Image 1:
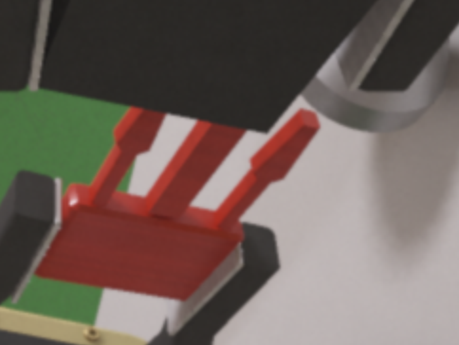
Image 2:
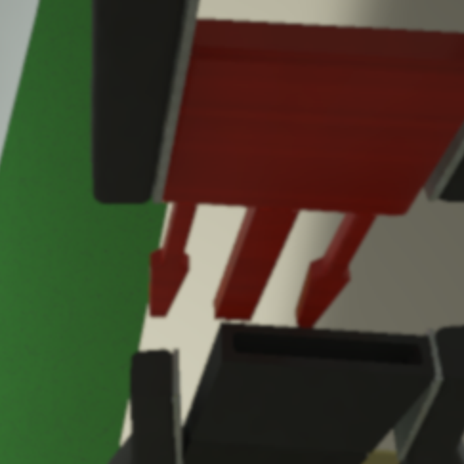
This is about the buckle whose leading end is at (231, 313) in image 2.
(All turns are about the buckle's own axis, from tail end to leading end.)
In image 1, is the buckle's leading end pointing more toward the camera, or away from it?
toward
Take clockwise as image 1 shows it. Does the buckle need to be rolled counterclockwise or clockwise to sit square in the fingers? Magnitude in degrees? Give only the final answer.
4° clockwise
